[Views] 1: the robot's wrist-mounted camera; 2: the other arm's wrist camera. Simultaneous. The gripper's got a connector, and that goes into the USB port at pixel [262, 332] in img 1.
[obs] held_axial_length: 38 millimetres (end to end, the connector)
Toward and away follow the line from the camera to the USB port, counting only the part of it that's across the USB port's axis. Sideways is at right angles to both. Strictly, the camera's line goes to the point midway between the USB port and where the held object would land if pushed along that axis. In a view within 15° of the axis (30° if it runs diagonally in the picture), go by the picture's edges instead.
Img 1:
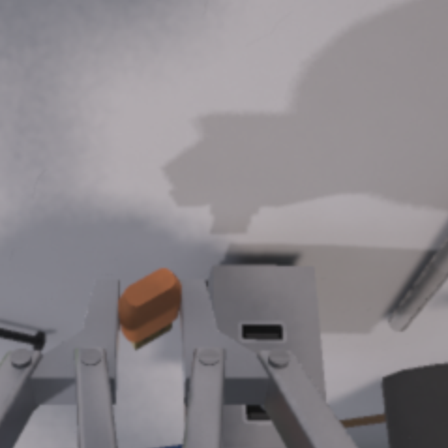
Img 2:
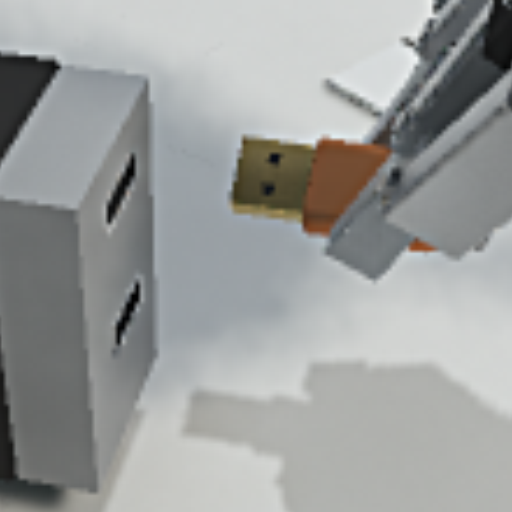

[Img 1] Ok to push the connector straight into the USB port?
Not yet. Turn the connector 31° clockwise, as seen from its rear end. Shift the connector 29.5 mm right and 16.5 mm away from the camera. Then slide it straight in.

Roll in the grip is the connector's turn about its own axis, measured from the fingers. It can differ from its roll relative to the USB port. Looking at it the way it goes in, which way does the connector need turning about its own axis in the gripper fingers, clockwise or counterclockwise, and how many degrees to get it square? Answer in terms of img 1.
31° clockwise

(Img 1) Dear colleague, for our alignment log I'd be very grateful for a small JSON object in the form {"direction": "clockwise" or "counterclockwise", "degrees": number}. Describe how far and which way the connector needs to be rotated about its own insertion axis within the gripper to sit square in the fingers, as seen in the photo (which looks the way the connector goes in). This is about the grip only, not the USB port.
{"direction": "clockwise", "degrees": 31}
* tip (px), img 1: (149, 333)
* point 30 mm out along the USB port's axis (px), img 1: (286, 298)
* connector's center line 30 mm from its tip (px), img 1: (149, 298)
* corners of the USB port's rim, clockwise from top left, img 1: (241, 324), (282, 324), (283, 340), (242, 339)
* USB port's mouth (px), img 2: (126, 315)
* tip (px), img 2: (237, 174)
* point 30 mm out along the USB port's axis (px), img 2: (324, 351)
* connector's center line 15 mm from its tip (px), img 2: (329, 187)
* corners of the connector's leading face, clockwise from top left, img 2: (243, 135), (246, 145), (231, 212), (228, 203)
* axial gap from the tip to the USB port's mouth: 8.1 mm
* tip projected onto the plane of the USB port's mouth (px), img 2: (188, 166)
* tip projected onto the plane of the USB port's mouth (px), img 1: (148, 341)

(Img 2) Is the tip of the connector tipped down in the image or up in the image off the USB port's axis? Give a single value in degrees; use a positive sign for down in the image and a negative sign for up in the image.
1
